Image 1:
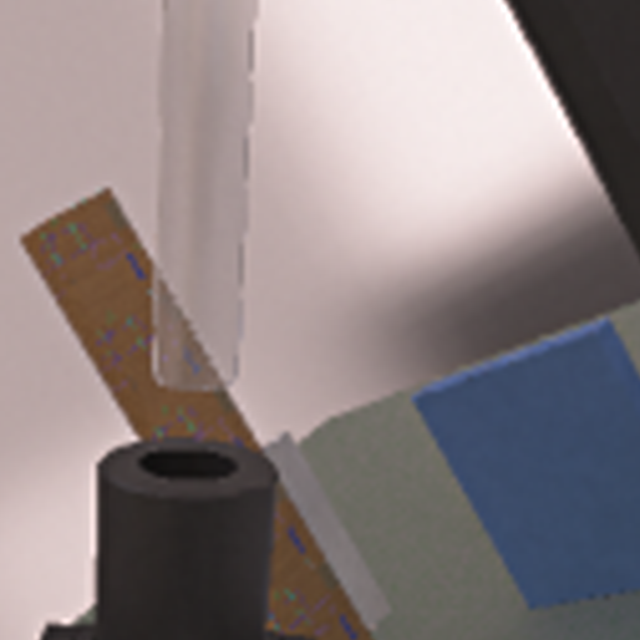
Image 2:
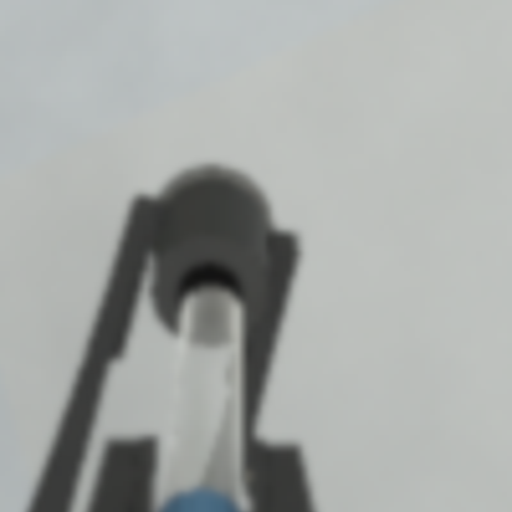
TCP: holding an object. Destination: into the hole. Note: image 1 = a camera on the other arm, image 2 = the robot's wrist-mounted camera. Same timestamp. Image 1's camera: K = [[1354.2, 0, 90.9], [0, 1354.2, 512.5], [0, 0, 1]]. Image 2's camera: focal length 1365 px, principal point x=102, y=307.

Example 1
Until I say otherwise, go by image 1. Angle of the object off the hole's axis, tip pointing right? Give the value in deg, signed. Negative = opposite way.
1
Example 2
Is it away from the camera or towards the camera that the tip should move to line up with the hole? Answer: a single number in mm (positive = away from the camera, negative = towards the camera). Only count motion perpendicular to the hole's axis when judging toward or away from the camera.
0
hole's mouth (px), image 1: x=187, y=464
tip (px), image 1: x=195, y=380
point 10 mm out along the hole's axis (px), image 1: x=192, y=369
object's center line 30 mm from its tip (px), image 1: x=206, y=66
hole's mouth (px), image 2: x=209, y=293
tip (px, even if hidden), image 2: x=211, y=313
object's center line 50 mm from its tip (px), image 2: x=203, y=477
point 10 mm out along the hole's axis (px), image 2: x=208, y=317
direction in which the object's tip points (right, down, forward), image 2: [0.09, -0.37, 0.92]
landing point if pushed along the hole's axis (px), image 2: x=212, y=291
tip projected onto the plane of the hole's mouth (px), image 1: x=191, y=463
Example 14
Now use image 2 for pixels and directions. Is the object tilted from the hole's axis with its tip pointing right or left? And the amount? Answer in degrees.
right, 1°
